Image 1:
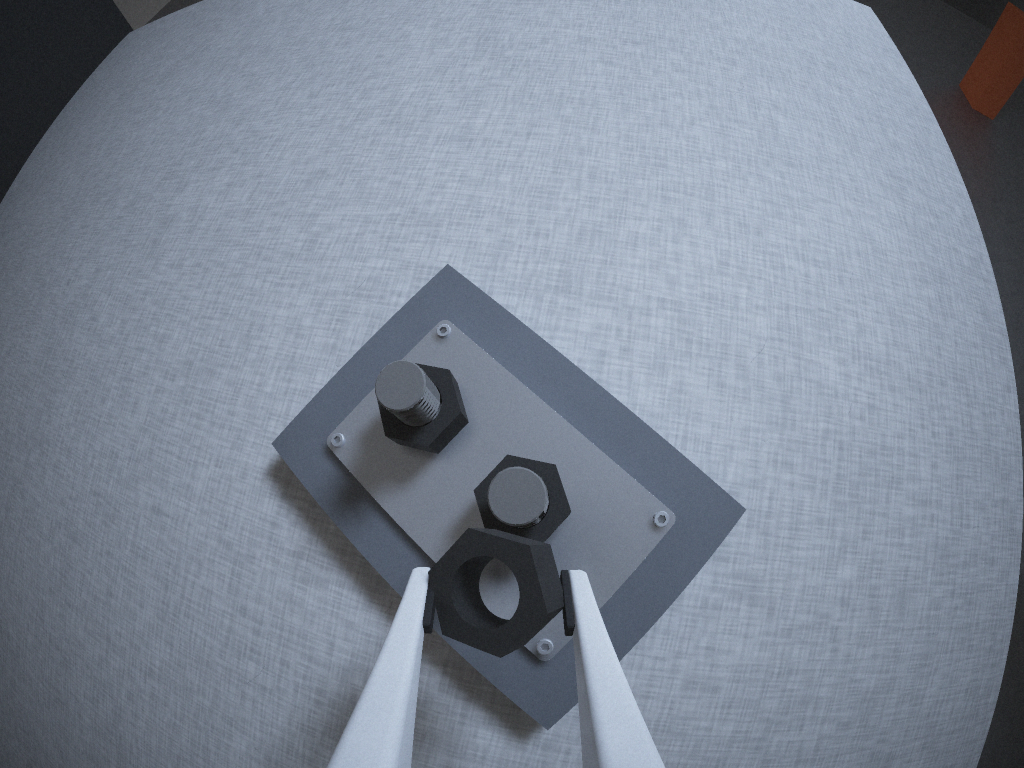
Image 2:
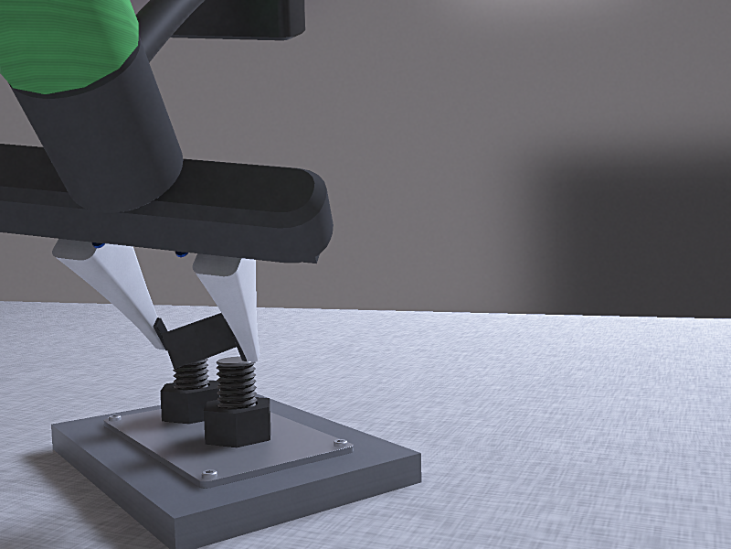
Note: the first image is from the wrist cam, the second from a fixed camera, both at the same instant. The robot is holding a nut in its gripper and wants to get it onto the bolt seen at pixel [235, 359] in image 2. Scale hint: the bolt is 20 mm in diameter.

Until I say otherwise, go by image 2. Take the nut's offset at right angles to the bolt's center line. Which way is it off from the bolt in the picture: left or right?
Left

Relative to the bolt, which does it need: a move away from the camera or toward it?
away

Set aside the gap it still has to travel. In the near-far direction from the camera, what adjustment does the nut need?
Move it farther from the camera.

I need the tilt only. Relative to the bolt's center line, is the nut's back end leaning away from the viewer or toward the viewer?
Away

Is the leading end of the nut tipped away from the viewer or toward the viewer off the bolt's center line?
Toward

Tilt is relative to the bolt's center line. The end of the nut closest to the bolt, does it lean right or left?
It leans right.

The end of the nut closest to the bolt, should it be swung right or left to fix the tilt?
It should be swung left.
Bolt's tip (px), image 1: [516, 496]
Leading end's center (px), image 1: [509, 587]
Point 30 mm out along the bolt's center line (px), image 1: [506, 486]
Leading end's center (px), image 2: [210, 355]
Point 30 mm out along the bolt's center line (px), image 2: [232, 300]
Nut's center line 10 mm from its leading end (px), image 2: [203, 335]
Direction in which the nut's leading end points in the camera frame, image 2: [0.33, 0.94, 0.02]
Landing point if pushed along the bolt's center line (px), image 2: [211, 371]
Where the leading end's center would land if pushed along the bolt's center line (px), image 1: [511, 584]

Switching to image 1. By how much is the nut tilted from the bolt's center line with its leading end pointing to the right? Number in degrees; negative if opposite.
17.8
